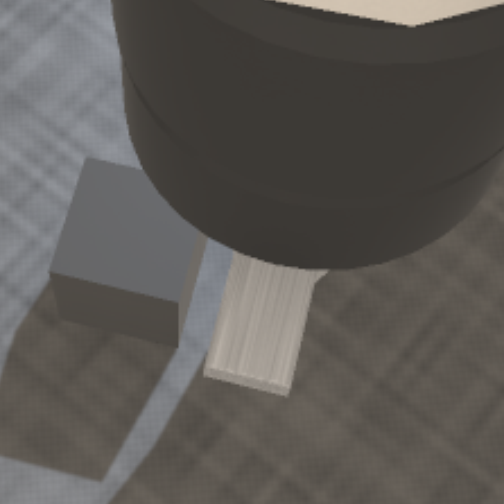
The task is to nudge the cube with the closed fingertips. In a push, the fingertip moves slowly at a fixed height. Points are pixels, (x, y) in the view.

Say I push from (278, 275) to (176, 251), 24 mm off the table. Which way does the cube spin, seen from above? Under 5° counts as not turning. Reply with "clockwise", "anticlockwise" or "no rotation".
no rotation
